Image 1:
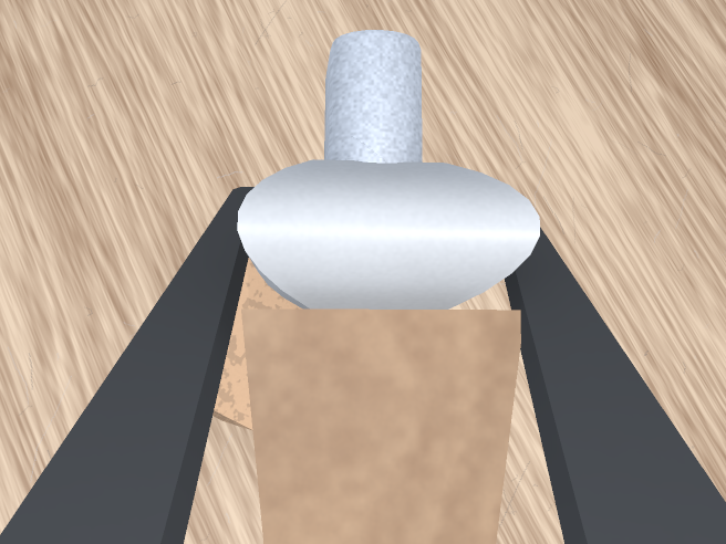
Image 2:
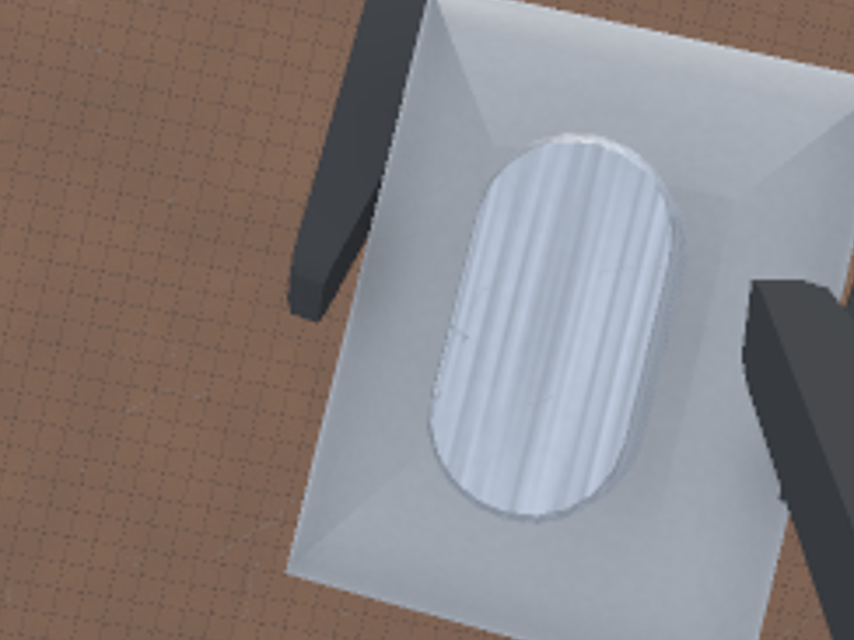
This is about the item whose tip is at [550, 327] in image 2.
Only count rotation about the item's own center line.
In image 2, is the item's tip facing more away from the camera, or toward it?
Toward
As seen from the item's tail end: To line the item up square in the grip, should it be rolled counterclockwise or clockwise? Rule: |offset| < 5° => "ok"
Counterclockwise
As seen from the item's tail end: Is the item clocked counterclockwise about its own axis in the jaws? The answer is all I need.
No
